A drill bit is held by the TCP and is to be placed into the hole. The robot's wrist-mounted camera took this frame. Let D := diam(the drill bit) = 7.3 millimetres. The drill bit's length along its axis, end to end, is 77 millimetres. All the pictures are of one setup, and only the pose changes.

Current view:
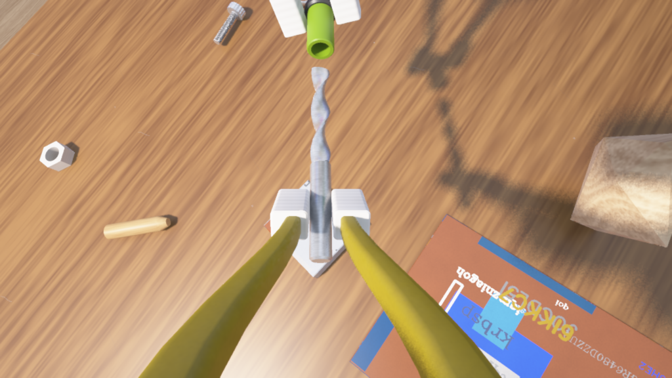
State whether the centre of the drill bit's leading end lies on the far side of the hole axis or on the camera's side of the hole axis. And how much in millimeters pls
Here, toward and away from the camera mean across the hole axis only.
0 mm
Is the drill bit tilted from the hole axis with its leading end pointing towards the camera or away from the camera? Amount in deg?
0 deg
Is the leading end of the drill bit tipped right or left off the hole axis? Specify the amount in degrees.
0 deg

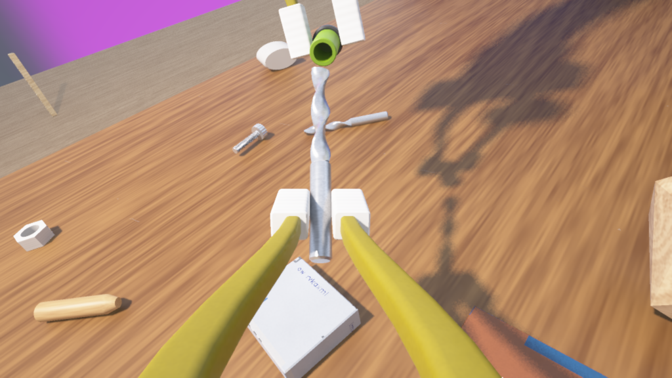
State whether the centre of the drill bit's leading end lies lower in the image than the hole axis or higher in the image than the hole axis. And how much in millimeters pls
lower, 5 mm
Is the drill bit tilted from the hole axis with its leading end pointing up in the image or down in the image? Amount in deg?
up, 33 deg
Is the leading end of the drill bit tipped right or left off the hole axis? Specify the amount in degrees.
left, 5 deg

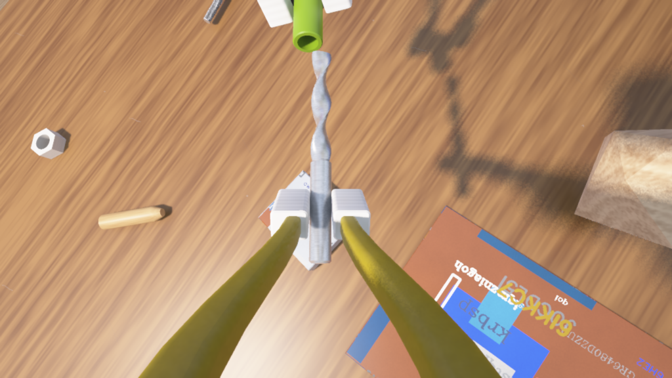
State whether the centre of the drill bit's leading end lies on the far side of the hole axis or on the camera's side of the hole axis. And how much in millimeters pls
0 mm
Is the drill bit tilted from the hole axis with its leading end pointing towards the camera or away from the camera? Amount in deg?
towards, 5 deg
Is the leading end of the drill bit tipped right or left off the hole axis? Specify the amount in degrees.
0 deg

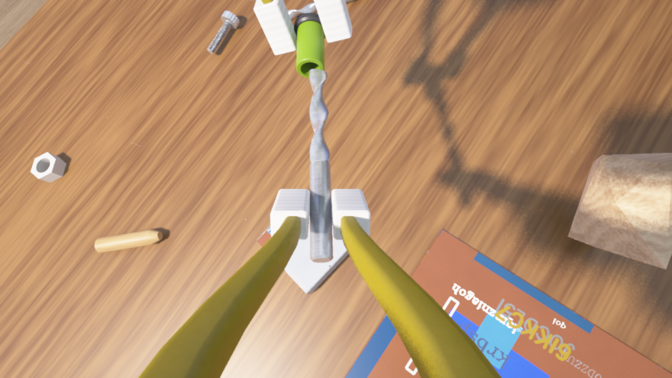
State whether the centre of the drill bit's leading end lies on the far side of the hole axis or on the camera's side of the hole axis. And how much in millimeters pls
far side, 1 mm
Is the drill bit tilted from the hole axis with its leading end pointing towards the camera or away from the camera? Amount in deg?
away, 1 deg
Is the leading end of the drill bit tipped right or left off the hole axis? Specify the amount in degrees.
left, 1 deg

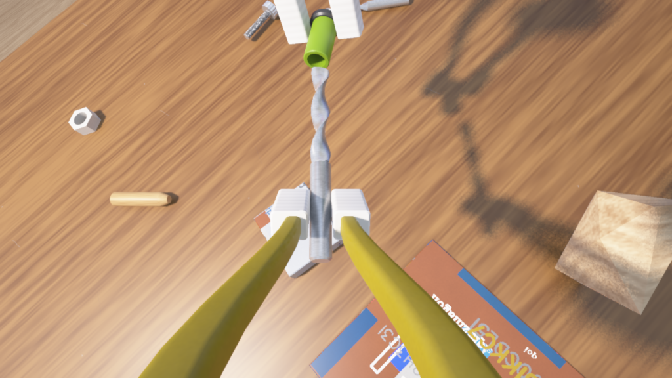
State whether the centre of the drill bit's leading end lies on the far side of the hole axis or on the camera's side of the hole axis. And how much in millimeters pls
camera's side, 7 mm
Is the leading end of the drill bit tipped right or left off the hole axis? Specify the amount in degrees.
left, 11 deg

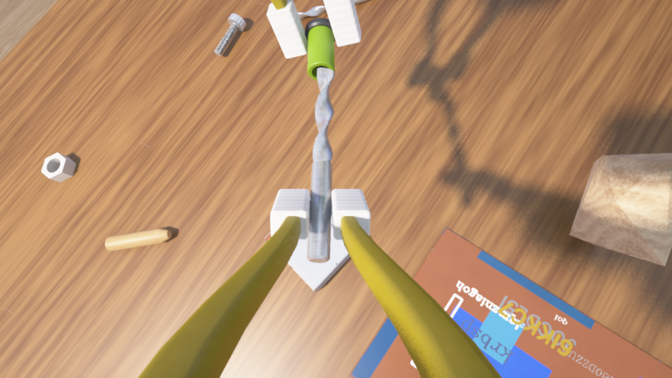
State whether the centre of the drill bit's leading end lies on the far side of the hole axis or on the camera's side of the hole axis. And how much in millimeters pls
camera's side, 4 mm
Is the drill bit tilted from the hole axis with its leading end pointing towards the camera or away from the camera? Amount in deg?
0 deg
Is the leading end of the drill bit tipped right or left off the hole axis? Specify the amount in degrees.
right, 2 deg
